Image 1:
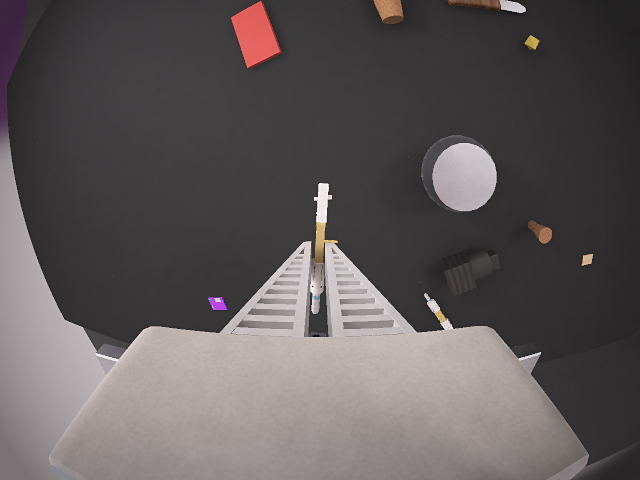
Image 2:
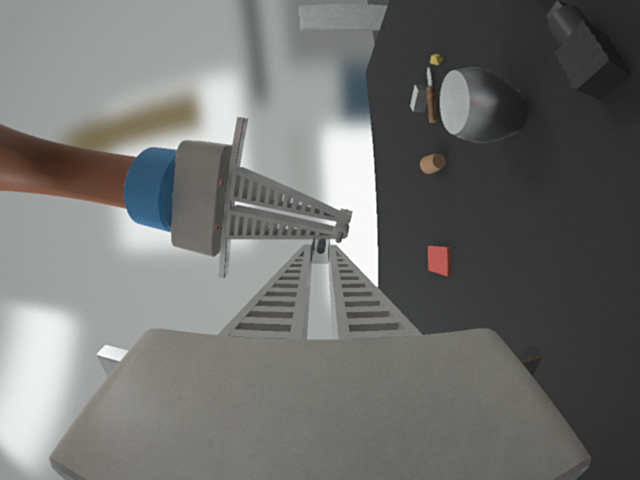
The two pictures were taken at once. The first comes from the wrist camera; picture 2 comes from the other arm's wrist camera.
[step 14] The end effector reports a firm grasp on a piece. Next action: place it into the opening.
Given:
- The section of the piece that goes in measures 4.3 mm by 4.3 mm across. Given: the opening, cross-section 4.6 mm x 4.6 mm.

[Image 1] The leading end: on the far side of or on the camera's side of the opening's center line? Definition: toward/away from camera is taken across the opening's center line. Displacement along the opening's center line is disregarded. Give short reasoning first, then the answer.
Image 1: leading end at (315, 312), opening at (316, 336)
Image 2: leading end at (338, 241), opening at (322, 242)
Let g be the gap along the axis, d the offset away from image 1's camera, and s the offset to the right in image 1
s ≈ -0.4 mm
In image 1 it looks 13.9 mm out along the axis: 0.79 g + 0.61 d = 13.9
In image 2 it looks 9.8 mm across the axis (right is positive): 1.0 d + 0.04 s = 9.8
Solving: g = 10.0 mm, d = 9.8 mm
Answer: Far side
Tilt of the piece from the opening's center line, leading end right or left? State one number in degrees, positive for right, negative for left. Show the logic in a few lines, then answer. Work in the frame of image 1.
Leading end at (315, 312)
50 mm back along its center line: (320, 226)
If it were straight, that would be at (312, 227)
The difference has a component of 8.0 px right
At about 1.96 px/mm, that's 8.0 / 1.96 = 4.1 mm
Its back end leans asin(4.1 / 50) = 5° that way, so its leading end points left
Answer: -5
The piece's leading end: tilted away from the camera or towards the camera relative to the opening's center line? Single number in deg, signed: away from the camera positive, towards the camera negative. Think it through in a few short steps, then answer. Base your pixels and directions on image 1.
If it were straight, the piece would be seen about 57° from end-on
It's seen about 62° from end-on
Its back end leans 62 - 57 = 5° away from the camera, so its leading end points towards the camera
Answer: -5
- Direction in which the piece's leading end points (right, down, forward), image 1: [-0.06, 0.97, 0.22]
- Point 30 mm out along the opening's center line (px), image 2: (325, 228)
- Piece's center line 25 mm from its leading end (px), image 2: (341, 228)
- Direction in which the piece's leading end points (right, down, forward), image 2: [-0.16, 0.36, -0.92]
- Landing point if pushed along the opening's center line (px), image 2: (338, 246)
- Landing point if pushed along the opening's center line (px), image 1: (315, 326)
